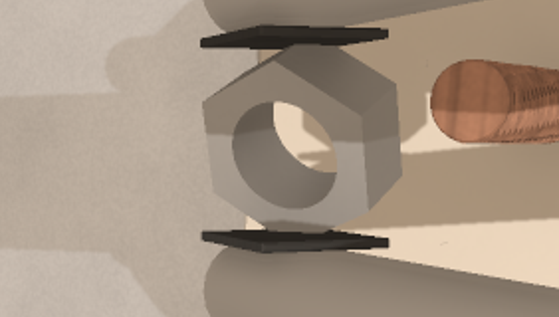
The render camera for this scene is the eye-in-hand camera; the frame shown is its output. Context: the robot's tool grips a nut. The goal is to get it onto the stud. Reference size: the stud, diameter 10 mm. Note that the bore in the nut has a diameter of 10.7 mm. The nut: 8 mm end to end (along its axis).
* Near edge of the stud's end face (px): (508, 102)
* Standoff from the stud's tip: 29.8 mm
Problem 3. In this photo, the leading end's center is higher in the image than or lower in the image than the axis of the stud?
Lower
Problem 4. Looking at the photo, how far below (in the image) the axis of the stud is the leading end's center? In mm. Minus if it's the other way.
2.7
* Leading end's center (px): (322, 122)
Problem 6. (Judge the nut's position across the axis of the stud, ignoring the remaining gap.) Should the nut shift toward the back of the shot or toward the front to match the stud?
Toward the front
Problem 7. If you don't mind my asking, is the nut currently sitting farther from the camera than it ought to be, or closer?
farther
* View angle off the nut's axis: 34°
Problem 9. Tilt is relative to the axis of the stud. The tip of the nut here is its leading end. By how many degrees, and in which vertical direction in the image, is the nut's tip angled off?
22° up
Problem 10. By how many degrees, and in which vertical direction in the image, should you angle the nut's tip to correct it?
22° down
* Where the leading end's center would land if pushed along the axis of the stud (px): (445, 124)
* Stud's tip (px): (468, 101)
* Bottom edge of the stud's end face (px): (466, 143)
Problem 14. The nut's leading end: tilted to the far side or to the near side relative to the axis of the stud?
Far side
